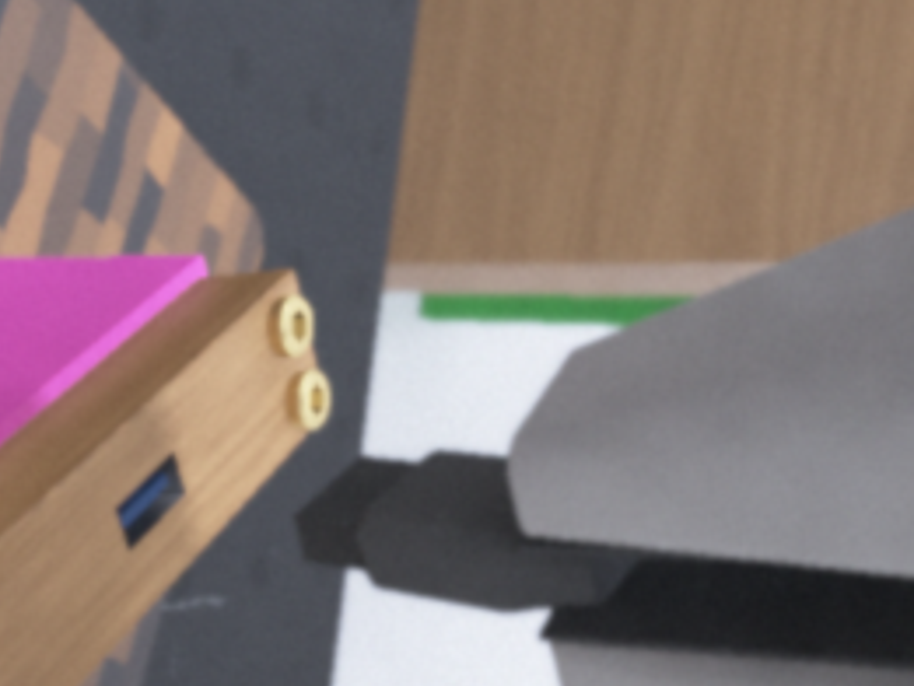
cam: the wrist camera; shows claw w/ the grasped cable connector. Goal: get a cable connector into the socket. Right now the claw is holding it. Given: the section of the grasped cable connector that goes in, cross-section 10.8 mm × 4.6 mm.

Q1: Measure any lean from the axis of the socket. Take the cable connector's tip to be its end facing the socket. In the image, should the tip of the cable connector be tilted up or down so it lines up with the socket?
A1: down
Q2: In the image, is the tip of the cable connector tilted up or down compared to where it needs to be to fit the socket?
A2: up
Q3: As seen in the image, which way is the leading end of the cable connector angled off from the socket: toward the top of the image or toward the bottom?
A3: top
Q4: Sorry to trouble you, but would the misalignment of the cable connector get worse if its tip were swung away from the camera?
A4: Yes
